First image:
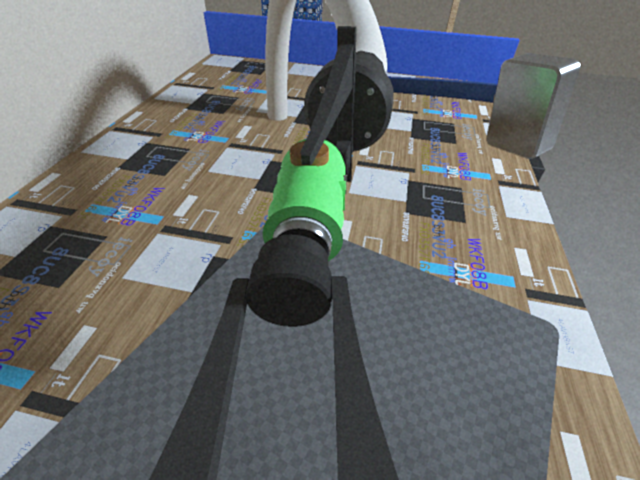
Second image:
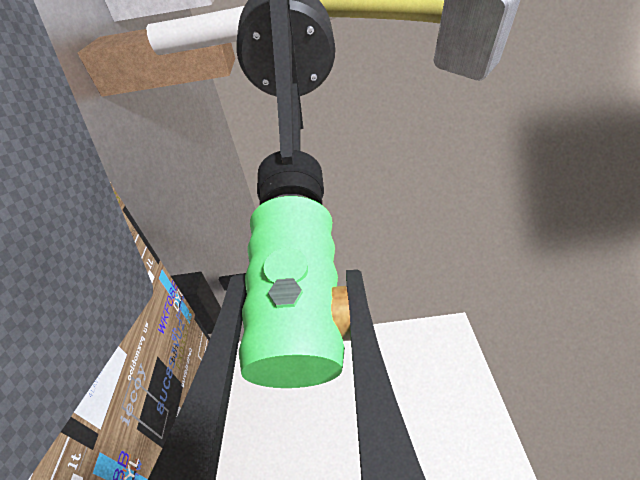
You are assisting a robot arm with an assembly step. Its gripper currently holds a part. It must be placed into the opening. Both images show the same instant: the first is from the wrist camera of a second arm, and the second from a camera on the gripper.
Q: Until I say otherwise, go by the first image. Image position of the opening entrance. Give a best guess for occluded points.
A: [293, 260]
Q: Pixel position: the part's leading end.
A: [300, 249]
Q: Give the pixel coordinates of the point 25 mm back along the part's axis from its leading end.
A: [306, 216]
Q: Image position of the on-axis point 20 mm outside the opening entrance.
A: [297, 230]
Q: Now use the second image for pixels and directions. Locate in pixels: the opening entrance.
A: [291, 207]
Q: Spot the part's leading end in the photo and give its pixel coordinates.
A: [291, 213]
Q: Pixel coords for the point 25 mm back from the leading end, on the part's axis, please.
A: [291, 255]
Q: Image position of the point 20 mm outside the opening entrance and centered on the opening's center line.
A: [292, 239]
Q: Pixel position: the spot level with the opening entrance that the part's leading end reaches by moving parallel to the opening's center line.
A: [290, 203]
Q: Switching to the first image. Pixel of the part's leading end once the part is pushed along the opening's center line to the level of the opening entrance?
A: [299, 259]
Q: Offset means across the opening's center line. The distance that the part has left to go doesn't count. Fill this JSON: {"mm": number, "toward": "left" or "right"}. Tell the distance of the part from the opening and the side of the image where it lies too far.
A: {"mm": 2.8, "toward": "right"}
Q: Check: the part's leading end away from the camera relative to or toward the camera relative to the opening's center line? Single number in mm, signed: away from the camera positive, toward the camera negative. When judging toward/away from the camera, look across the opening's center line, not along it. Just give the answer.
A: -0.6
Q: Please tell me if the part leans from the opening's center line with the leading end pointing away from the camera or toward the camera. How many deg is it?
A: 1° toward
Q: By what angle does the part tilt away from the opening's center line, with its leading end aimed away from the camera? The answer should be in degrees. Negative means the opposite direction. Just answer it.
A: -1
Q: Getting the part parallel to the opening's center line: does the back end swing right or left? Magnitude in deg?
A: 2° left
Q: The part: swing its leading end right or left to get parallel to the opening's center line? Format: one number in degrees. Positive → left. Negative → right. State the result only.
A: -2
